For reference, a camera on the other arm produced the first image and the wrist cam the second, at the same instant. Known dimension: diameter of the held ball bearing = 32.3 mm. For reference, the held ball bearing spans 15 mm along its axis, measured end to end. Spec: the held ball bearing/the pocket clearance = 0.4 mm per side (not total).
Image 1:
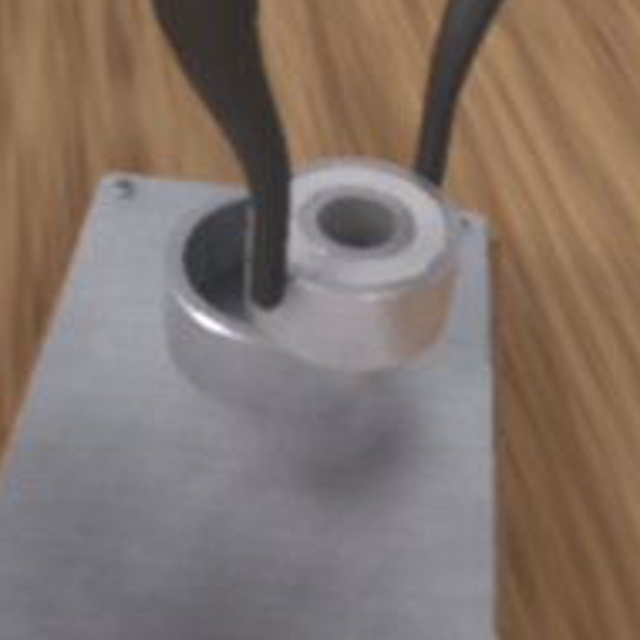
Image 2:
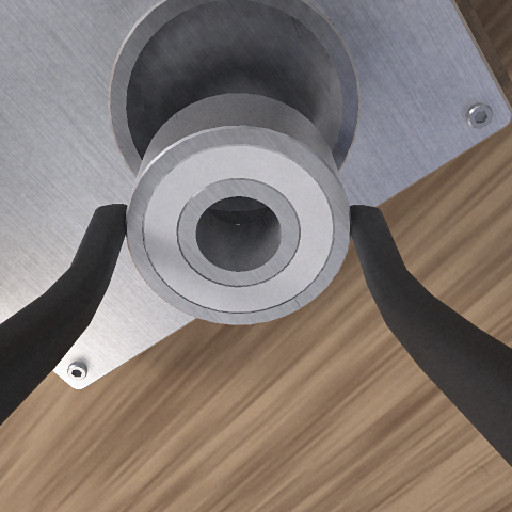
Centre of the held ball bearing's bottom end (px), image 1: [348, 295]
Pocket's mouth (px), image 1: [285, 258]
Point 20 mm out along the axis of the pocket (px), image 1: [293, 159]
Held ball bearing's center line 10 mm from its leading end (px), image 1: [354, 247]
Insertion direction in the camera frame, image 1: [-0.10, 0.76, 0.65]
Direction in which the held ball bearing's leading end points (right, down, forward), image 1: [-0.10, 0.76, 0.65]
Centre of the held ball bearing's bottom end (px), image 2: [238, 191]
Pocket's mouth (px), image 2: [234, 114]
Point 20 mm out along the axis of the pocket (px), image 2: [233, 165]
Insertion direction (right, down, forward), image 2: [-0.01, -0.51, 0.86]
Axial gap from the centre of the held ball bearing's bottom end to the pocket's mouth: 0.000 m
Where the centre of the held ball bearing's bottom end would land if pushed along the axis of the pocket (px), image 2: [238, 190]
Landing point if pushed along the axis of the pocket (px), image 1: [348, 295]
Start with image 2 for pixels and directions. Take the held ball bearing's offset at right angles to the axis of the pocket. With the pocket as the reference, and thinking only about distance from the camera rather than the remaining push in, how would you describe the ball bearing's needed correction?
Closer to the camera
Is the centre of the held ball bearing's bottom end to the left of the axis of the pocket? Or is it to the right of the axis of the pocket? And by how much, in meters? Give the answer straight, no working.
0.001 m right
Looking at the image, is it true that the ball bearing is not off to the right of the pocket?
No
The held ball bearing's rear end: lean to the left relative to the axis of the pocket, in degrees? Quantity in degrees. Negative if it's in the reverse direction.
0
